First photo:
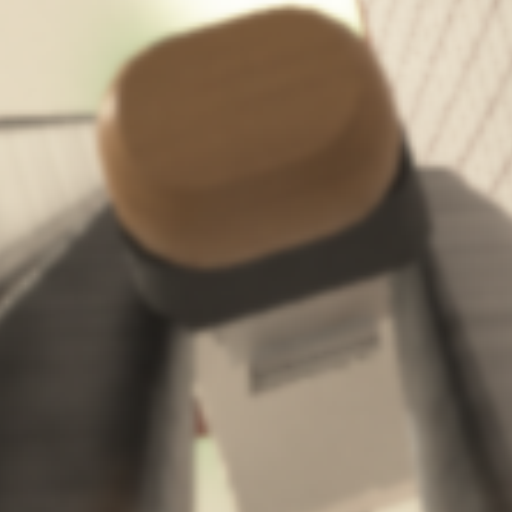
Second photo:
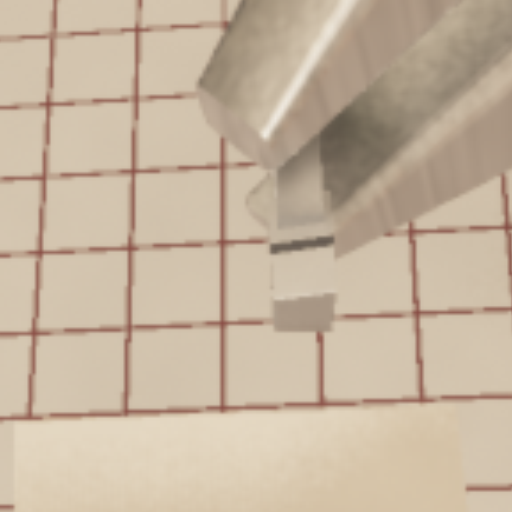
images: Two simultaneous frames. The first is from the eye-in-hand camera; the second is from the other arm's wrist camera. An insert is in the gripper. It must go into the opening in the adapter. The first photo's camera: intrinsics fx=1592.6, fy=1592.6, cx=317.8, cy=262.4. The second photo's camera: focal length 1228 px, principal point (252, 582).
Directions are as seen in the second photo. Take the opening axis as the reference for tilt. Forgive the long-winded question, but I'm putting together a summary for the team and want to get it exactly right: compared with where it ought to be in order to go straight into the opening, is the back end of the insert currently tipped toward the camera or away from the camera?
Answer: Toward

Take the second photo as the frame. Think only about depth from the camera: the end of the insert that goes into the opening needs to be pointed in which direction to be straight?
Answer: Toward the camera

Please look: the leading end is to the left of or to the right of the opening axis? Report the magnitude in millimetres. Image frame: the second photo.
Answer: Right, 3 mm

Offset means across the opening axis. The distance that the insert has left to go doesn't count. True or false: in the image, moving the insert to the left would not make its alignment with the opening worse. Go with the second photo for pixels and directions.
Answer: True

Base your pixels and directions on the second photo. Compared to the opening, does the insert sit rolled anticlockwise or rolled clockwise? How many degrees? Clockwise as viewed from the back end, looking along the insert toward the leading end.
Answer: Clockwise, 2°
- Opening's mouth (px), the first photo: (299, 337)
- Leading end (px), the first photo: (311, 332)
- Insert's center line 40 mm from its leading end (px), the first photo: (257, 163)
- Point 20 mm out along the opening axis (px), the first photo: (298, 273)
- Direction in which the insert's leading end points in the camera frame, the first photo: [0.06, 0.24, 0.97]
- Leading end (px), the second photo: (303, 314)
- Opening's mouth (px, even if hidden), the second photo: (281, 453)
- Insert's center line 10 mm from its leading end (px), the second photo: (297, 213)
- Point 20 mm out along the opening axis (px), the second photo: (269, 250)
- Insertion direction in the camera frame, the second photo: [0.04, 0.95, -0.29]
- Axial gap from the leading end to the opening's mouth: 13 mm
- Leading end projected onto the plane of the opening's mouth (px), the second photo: (312, 452)
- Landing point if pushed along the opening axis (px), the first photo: (310, 369)

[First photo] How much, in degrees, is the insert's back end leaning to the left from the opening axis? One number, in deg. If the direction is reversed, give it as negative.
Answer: 4

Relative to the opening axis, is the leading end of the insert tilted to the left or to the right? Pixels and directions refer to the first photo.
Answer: Right
